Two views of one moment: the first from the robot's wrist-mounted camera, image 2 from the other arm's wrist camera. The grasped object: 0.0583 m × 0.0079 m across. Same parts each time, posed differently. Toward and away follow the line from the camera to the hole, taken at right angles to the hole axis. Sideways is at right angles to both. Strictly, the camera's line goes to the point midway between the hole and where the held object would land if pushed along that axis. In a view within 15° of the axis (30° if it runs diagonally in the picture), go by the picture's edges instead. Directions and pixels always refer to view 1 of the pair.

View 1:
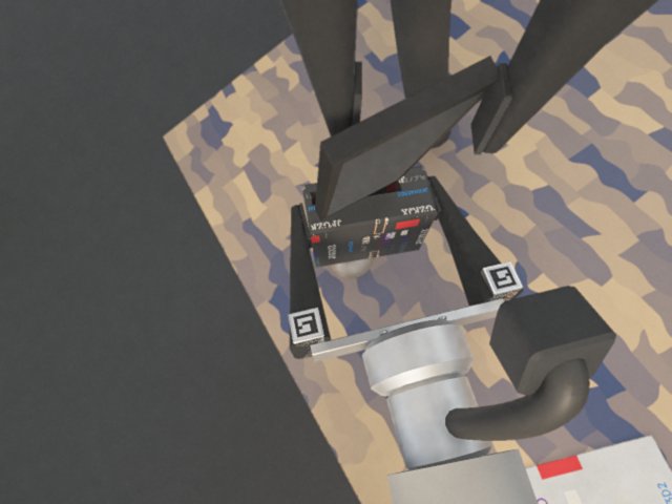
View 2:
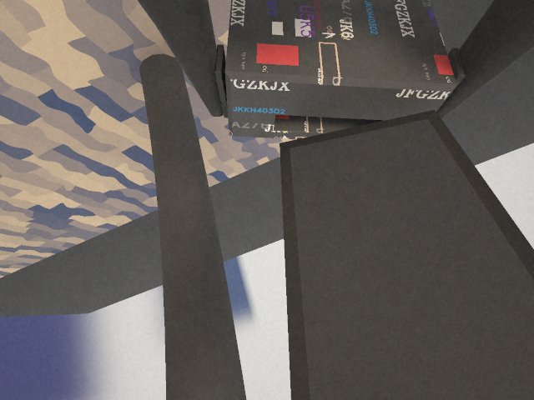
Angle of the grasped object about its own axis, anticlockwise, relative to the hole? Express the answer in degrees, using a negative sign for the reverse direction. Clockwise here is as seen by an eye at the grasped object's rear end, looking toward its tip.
19
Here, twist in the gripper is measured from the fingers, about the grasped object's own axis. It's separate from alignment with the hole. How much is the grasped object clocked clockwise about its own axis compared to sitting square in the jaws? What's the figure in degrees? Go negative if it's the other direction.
-29
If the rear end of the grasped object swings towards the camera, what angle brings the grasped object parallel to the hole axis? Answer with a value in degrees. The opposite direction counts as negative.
-18
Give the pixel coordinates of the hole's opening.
[356, 191]
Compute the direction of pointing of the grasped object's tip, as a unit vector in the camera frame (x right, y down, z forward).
[-0.06, 0.04, 1.00]

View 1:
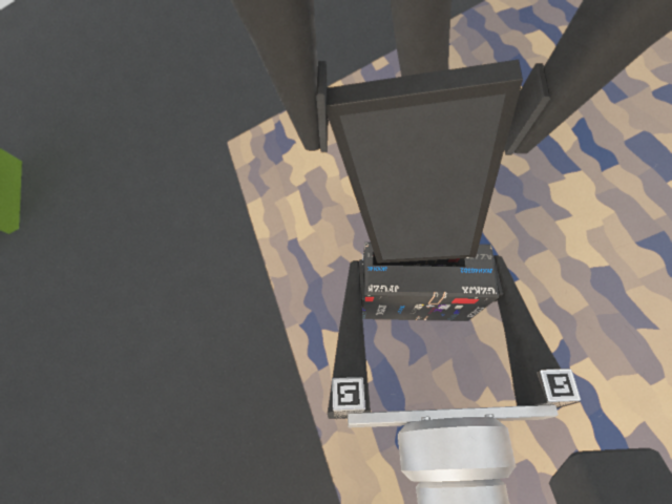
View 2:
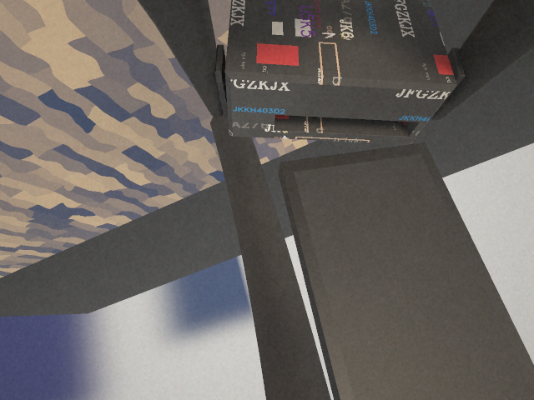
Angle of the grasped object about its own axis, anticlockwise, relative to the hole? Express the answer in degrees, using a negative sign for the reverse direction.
0
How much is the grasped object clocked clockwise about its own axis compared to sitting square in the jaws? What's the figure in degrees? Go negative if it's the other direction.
0
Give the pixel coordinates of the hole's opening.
[418, 258]
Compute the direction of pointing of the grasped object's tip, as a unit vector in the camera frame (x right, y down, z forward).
[0.21, 0.38, 0.90]

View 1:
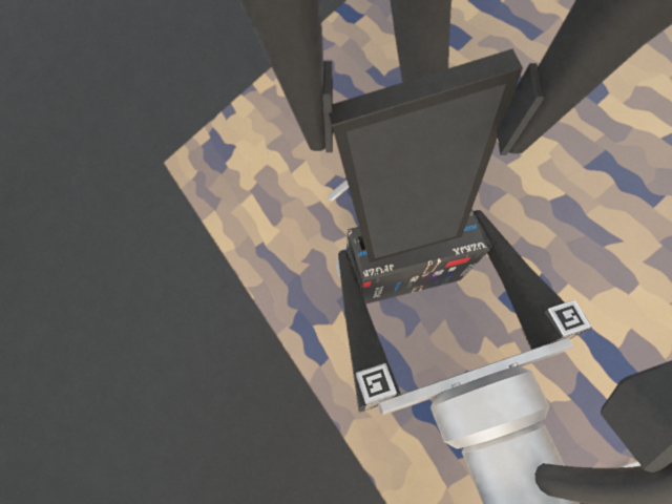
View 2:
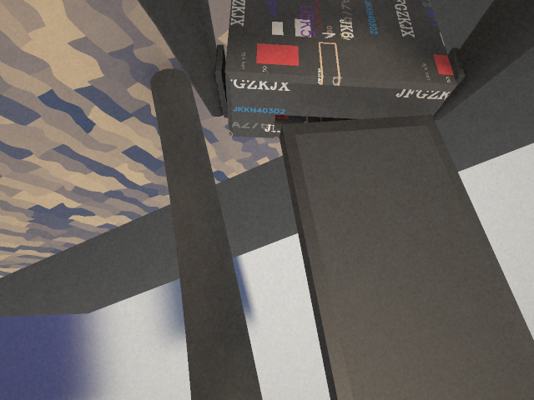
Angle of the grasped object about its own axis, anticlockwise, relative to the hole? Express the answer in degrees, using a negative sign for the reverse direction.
-1
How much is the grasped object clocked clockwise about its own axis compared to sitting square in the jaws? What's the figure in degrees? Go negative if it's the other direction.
-15
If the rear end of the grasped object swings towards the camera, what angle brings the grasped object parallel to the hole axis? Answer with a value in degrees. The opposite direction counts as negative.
-5
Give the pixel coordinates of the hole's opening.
[404, 232]
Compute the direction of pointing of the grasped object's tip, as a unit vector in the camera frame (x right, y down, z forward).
[0.16, 0.32, 0.93]

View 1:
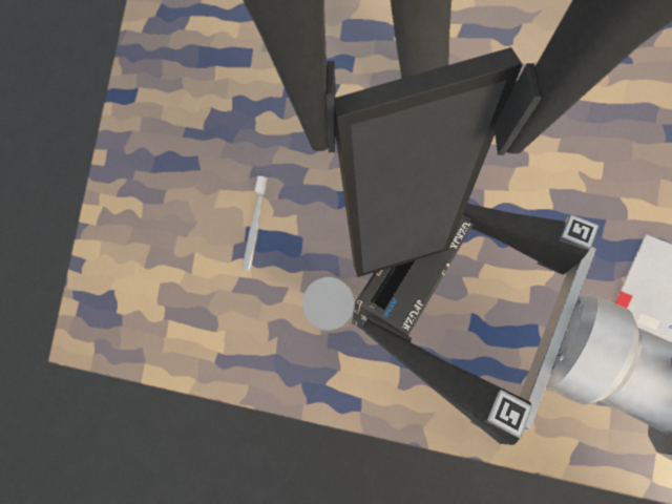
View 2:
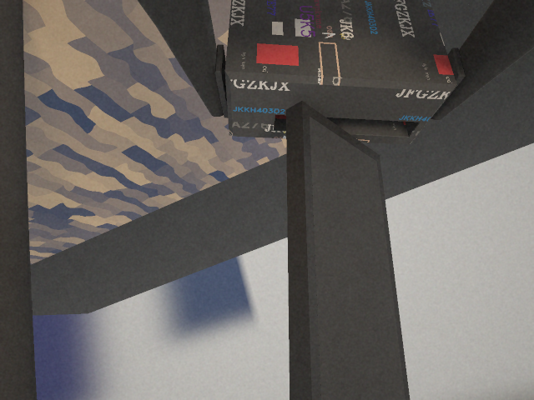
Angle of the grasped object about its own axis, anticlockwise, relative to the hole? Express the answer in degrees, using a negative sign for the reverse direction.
-41
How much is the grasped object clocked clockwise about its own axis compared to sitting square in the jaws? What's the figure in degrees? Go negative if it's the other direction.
-17
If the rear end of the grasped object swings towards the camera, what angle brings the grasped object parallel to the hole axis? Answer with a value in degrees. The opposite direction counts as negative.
0
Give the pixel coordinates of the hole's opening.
[402, 264]
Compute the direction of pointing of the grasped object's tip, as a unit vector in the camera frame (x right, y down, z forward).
[0.09, 0.40, 0.91]

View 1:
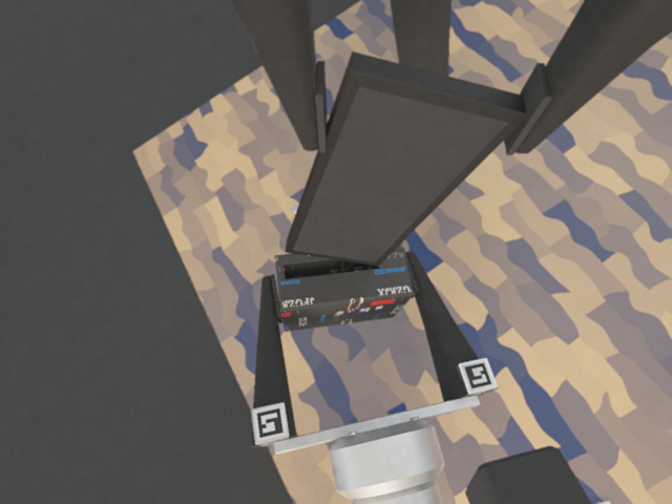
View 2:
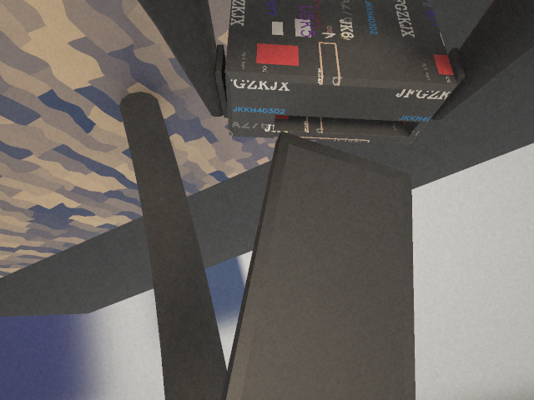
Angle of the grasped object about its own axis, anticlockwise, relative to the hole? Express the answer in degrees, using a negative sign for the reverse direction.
-12
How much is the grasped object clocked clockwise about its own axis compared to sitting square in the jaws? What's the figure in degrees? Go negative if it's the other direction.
2
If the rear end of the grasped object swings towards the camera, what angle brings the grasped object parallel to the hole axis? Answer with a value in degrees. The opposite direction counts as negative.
3
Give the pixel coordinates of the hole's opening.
[331, 266]
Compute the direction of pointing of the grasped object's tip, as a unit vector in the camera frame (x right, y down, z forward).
[-0.25, 0.37, 0.89]

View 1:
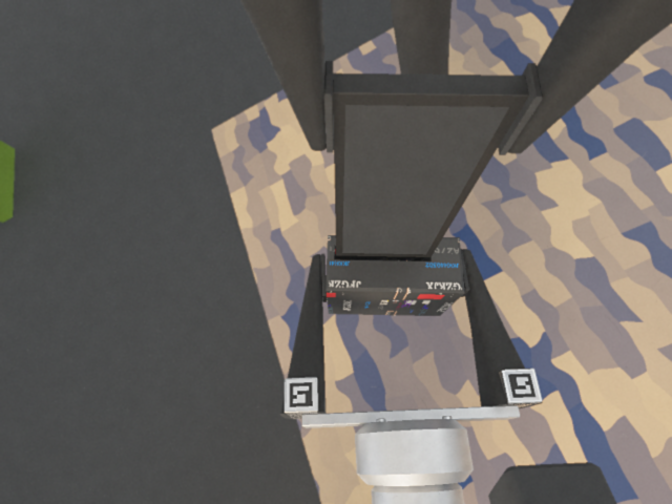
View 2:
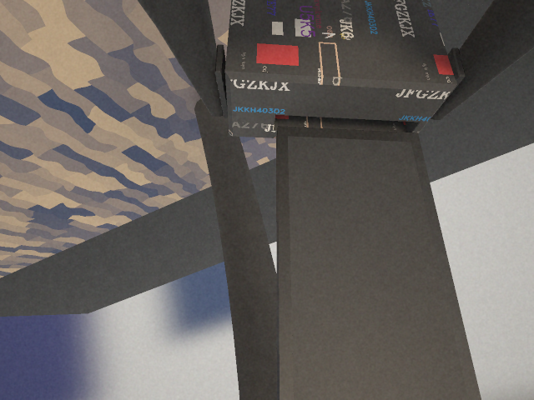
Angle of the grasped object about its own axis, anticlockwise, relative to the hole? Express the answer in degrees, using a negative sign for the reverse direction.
0
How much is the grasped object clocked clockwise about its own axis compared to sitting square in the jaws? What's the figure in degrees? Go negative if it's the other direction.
0
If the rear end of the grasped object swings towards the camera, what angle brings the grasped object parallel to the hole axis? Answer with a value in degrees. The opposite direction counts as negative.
0
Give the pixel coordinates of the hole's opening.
[382, 253]
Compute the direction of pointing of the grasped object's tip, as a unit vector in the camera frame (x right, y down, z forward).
[0.01, 0.36, 0.93]
